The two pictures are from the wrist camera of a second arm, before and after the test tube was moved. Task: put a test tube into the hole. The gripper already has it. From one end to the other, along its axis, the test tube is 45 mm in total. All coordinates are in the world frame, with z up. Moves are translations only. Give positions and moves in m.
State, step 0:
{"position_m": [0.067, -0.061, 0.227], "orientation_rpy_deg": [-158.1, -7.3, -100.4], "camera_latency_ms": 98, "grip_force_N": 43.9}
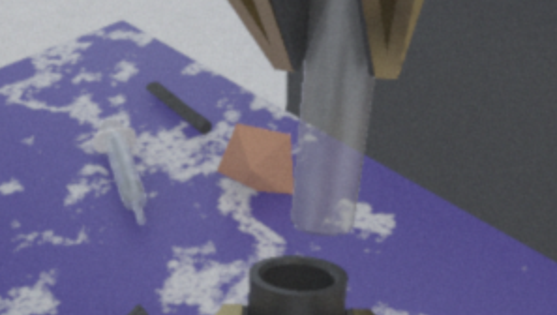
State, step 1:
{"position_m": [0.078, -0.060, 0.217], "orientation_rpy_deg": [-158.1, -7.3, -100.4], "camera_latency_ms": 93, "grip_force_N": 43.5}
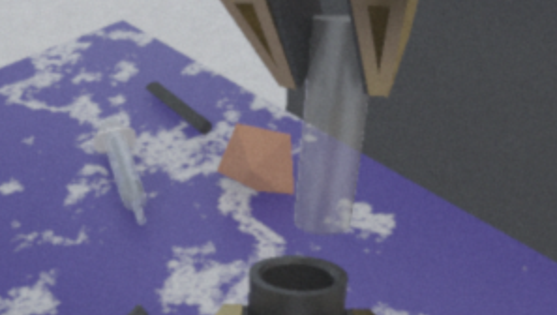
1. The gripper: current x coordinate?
0.078 m
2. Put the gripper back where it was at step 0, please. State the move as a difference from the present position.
[-0.011, -0.001, 0.010]
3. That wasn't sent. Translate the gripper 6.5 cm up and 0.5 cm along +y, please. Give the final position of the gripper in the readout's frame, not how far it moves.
[0.078, -0.055, 0.282]
